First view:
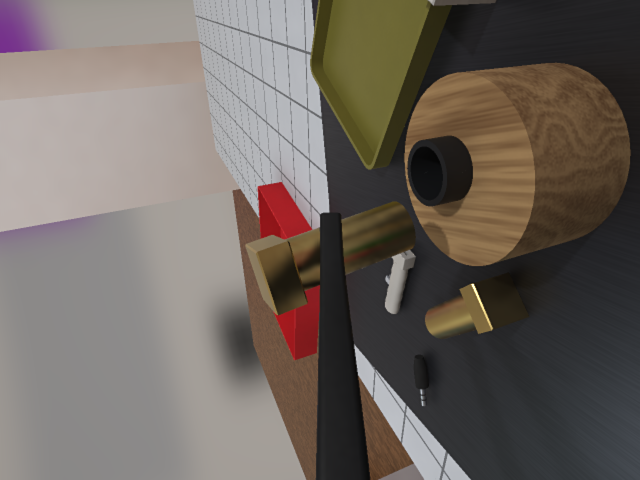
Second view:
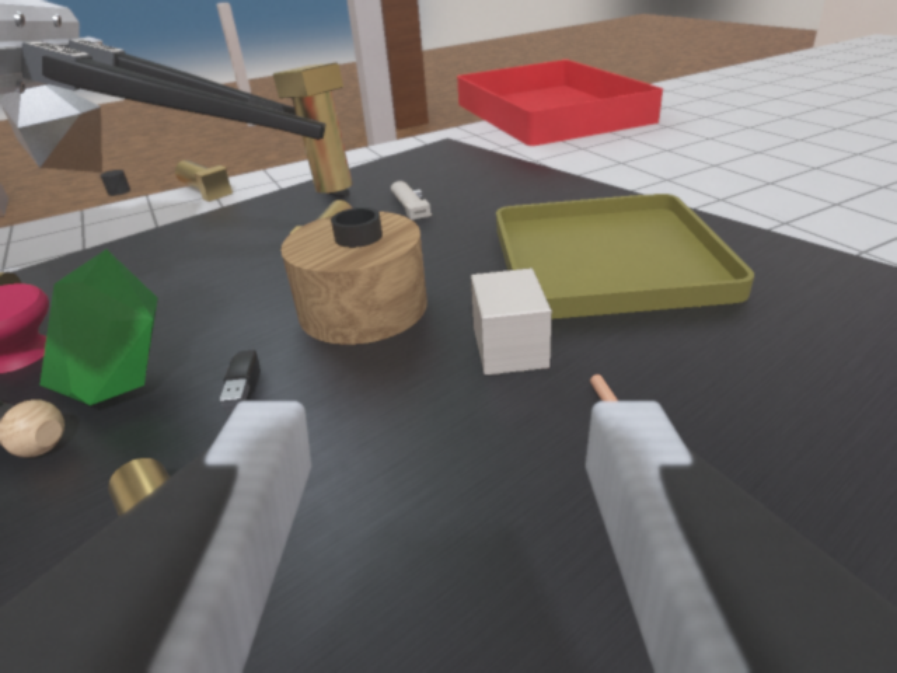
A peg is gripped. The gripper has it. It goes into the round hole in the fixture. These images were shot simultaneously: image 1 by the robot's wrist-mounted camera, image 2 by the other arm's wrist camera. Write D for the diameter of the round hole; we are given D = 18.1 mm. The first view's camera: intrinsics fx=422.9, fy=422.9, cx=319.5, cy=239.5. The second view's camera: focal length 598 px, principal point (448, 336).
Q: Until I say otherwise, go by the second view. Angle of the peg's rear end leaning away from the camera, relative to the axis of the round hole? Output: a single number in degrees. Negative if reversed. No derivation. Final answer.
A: 6

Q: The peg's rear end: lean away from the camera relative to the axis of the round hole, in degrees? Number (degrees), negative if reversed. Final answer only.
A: 6

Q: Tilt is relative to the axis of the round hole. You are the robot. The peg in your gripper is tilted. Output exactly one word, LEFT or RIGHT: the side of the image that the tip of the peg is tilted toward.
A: RIGHT

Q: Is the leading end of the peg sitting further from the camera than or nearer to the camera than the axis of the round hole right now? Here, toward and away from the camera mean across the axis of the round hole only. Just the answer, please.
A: Further

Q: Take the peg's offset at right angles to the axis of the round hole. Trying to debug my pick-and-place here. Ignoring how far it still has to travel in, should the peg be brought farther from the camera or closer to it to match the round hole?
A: Closer

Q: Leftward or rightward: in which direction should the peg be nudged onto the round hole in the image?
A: Rightward

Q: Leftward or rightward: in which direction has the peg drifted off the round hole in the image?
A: Leftward
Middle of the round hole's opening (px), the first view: (425, 173)
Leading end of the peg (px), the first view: (400, 225)
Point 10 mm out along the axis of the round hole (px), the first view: (400, 178)
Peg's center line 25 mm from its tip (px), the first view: (335, 250)
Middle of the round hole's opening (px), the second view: (355, 216)
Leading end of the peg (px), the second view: (334, 187)
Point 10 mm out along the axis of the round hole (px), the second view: (351, 195)
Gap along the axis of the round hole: 9.8 mm
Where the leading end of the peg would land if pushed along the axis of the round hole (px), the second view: (337, 207)
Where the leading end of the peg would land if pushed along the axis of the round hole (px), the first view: (425, 220)

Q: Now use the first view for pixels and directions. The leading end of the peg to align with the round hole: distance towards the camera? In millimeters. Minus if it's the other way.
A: 6.0

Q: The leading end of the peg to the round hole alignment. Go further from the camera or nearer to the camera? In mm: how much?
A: 6.0 mm nearer
